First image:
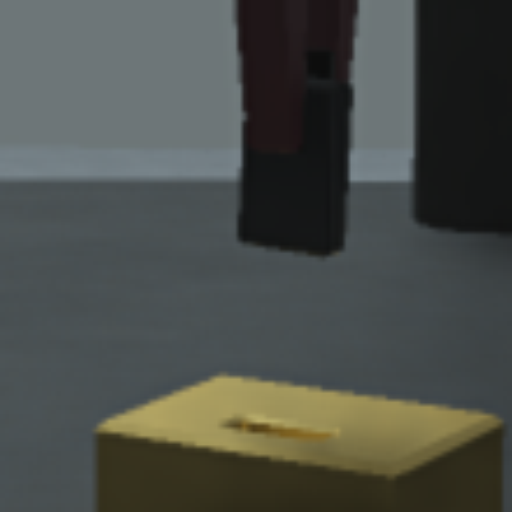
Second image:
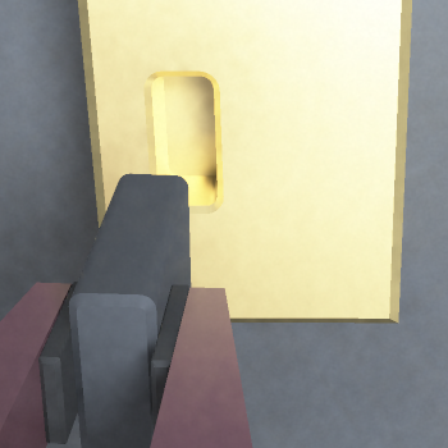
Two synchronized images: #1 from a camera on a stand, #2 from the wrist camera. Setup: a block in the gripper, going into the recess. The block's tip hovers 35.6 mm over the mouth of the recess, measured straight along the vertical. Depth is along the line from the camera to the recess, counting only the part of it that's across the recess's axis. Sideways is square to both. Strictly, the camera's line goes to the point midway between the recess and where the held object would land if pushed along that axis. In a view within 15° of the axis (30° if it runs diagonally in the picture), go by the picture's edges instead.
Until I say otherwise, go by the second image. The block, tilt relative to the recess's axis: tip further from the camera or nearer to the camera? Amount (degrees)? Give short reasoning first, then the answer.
Tip at (156, 245)
30 mm back along its center line: (120, 369)
If it were straight, that would be at (120, 359)
The difference has a component of 9.9 px further from the camera
At about 8.23 px/mm, that's 9.9 / 8.23 = 1.2 mm
Its back end leans asin(1.2 / 30) = 2° that way, so its tip points nearer to the camera
Final answer: Nearer, 2°
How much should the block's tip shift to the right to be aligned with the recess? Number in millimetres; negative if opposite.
-0.7
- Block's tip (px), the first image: (290, 247)
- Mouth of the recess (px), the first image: (279, 427)
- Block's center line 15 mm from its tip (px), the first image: (294, 171)
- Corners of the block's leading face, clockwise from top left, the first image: (240, 243), (258, 237), (340, 252), (323, 257)
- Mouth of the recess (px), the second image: (184, 144)
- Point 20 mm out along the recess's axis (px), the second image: (169, 190)
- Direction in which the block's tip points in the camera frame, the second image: [0.00, -0.50, 0.87]
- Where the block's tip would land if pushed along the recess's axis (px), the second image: (185, 155)
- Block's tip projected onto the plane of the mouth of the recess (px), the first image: (287, 429)
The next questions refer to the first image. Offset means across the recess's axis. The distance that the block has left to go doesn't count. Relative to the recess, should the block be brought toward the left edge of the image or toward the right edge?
It should be brought toward the left edge.
